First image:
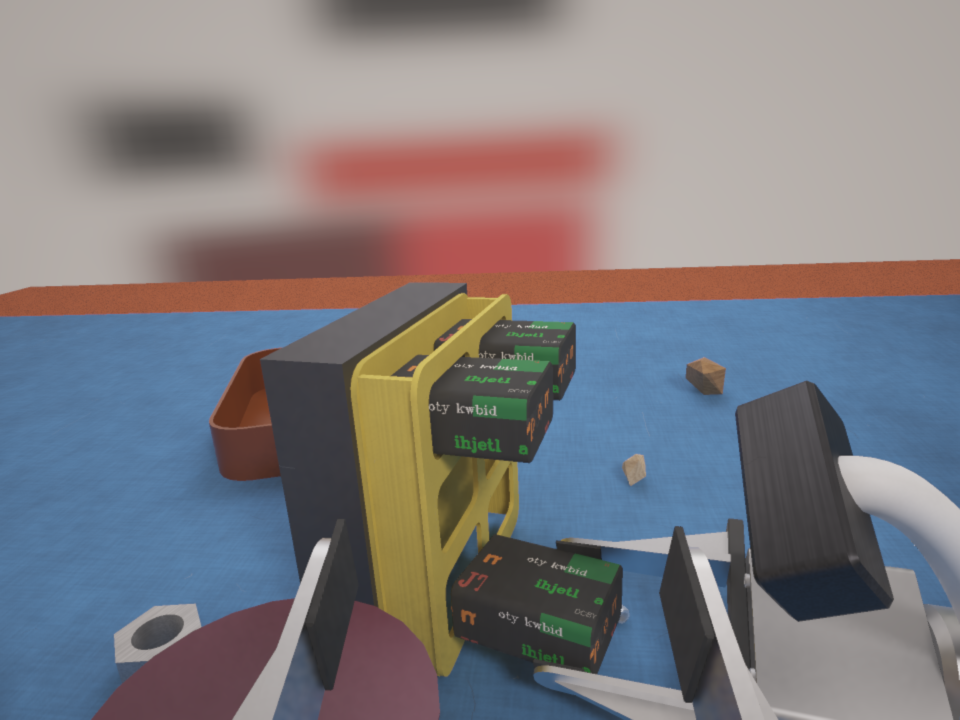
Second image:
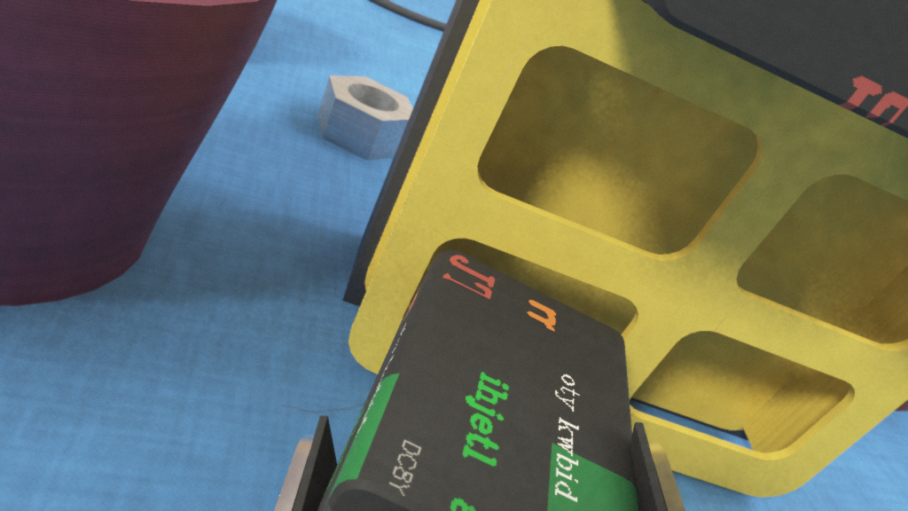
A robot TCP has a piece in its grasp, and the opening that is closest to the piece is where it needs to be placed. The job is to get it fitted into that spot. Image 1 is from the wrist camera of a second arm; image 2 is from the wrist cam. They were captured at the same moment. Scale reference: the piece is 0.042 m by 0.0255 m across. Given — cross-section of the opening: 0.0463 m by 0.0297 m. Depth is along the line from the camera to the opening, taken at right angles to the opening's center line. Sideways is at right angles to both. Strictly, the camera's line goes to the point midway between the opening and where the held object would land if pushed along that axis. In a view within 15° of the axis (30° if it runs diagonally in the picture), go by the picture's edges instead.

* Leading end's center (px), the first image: [475, 582]
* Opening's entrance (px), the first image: [465, 577]
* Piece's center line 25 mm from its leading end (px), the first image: [530, 598]
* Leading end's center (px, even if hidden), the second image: [509, 333]
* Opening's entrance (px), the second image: [518, 321]
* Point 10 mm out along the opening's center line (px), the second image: [520, 353]
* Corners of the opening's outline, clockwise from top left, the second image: [445, 229], [650, 306], [579, 397], [394, 334]
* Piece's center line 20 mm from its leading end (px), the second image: [497, 400]
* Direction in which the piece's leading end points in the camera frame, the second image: [0.19, -0.49, 0.85]
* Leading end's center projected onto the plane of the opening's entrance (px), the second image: [508, 317]
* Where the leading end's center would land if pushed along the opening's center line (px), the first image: [464, 580]
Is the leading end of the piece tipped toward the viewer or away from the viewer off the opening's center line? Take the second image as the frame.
Away
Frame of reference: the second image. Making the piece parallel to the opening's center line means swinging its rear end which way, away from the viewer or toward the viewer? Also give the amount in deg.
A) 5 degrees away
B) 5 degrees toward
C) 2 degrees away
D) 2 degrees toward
A
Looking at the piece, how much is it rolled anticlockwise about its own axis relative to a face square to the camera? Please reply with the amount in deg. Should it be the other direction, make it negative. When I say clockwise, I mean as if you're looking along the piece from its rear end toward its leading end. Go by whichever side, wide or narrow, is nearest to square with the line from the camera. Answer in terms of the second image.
-19
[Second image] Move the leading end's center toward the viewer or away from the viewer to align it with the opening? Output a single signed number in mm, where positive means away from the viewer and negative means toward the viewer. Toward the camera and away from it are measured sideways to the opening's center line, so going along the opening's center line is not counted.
1.1
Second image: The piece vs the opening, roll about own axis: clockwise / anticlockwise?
Clockwise
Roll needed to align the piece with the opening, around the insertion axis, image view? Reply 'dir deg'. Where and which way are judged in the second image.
ccw 2
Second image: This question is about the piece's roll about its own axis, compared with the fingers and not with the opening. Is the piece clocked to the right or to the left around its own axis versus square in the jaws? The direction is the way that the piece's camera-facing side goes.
Right
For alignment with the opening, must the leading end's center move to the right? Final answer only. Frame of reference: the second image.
Yes
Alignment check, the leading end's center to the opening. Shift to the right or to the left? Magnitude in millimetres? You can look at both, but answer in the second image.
Right, 2.1 mm
